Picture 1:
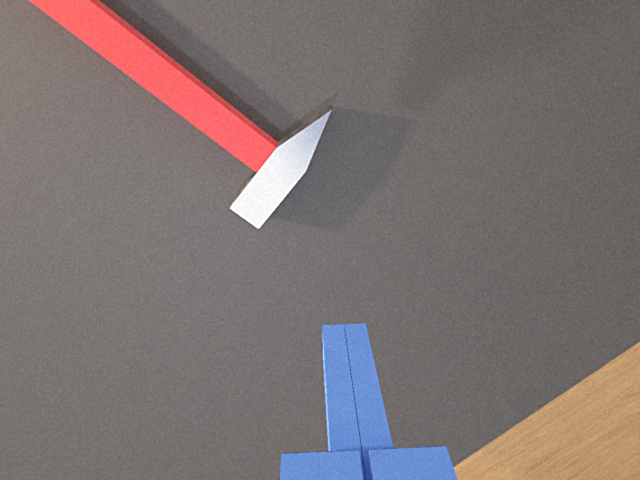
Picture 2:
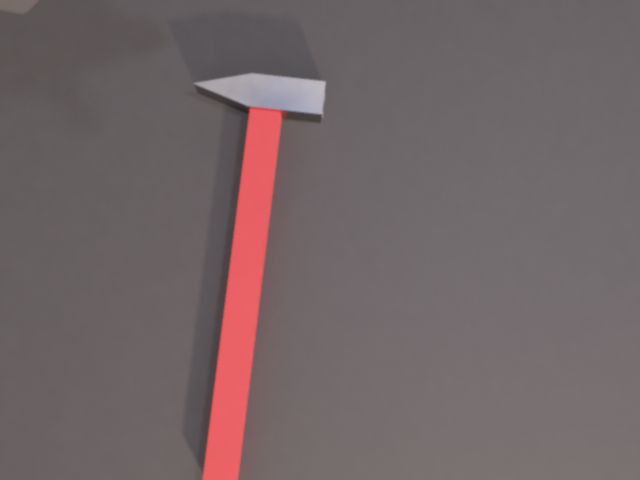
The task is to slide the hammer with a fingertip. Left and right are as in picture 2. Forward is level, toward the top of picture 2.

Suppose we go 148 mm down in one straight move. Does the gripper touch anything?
No.
